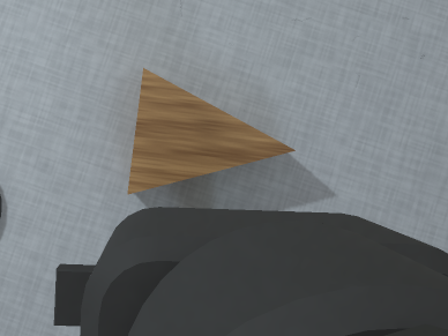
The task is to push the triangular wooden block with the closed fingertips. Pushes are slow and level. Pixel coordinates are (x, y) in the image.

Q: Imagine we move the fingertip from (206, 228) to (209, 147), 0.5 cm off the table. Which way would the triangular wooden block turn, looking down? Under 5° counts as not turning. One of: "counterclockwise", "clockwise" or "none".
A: counterclockwise
